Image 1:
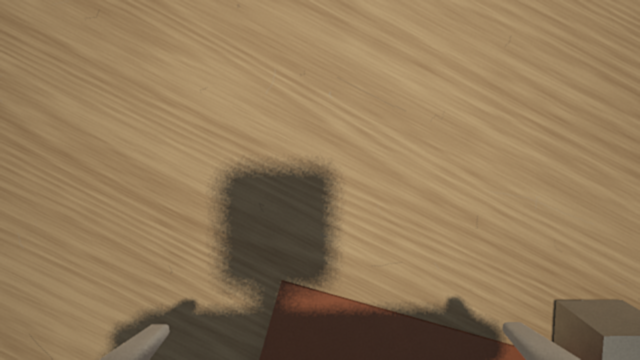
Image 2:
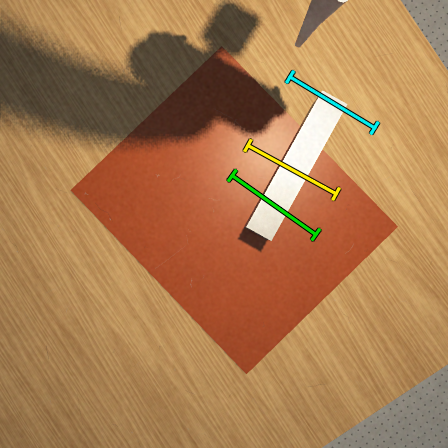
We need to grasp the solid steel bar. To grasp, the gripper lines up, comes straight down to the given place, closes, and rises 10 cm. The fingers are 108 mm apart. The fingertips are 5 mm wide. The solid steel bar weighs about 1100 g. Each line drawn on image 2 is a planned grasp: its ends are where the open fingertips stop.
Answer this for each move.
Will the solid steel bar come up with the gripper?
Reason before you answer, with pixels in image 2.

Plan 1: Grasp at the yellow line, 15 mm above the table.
Open fingertips: [247, 145] and [336, 193]
Way in: clear.
The fingers overlap it by 16 mm from their tips.
Width at the pads: 28 mm
Once gripped, the pads press on it head-on.
Weight: about 1100 g
Center of mass: [292, 168], 1 mm horizontally from the middle of where it's gripped
The pads can hold that.
Answer: Yes.
